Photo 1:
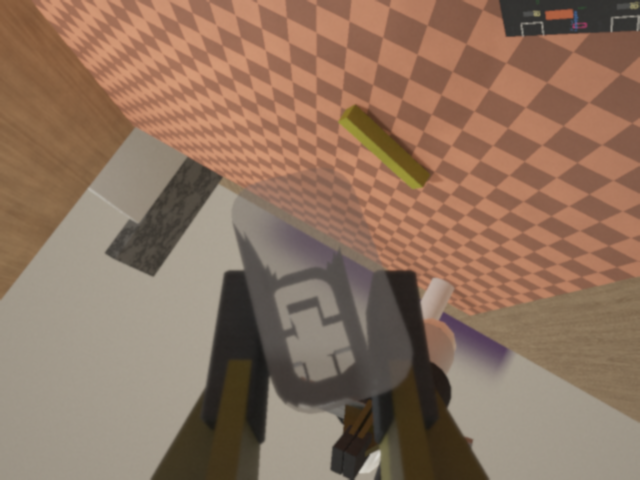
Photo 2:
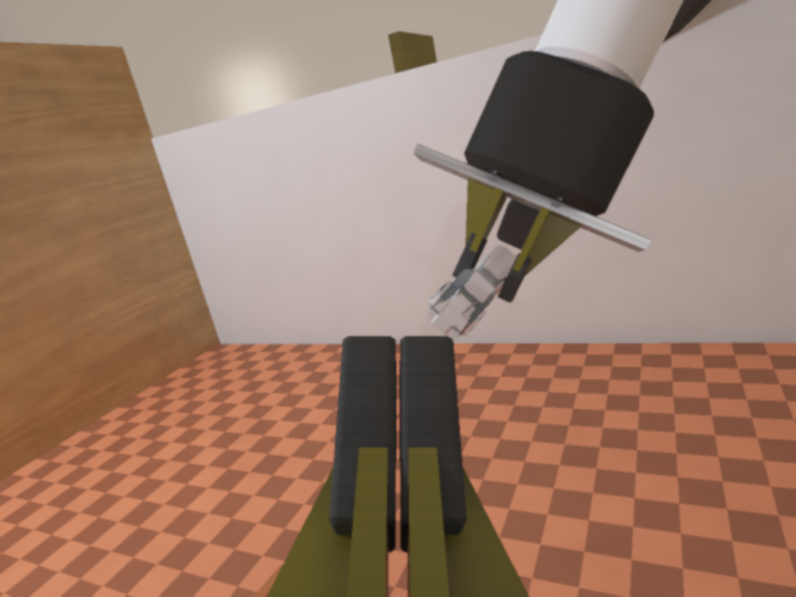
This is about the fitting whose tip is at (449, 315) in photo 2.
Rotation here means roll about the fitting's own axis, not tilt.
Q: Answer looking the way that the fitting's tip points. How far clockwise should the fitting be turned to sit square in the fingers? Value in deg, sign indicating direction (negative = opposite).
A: 17
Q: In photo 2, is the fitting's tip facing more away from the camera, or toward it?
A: toward
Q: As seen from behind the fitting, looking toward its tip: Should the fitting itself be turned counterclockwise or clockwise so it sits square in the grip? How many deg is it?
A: clockwise, 17°
